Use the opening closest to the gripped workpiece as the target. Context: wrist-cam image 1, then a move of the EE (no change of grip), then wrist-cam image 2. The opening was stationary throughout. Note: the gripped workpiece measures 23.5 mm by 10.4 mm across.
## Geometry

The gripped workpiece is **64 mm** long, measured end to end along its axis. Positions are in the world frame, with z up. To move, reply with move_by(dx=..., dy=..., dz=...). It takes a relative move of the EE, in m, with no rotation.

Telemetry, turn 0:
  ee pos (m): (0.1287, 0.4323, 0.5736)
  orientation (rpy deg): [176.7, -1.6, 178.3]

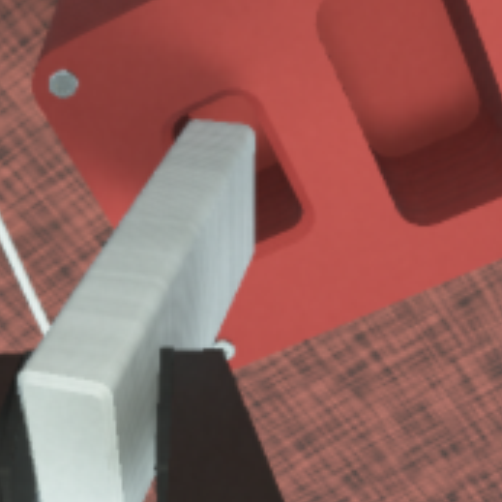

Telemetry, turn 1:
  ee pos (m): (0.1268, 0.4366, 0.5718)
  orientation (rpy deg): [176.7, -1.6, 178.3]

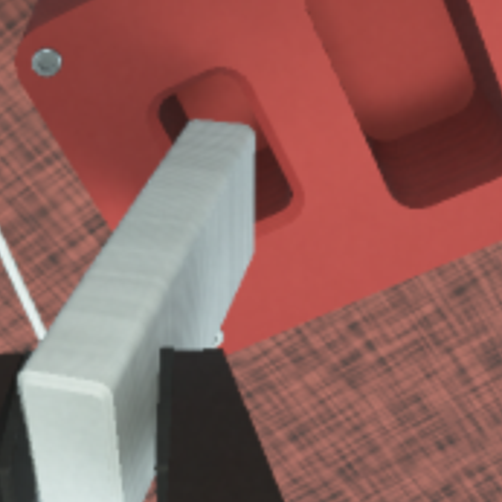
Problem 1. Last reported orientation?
[176.7, -1.6, 178.3]
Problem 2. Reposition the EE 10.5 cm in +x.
move_by(dx=0.1050, dy=0.0000, dz=0.0000)
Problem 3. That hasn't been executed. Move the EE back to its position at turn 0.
move_by(dx=0.0019, dy=-0.0043, dz=0.0018)
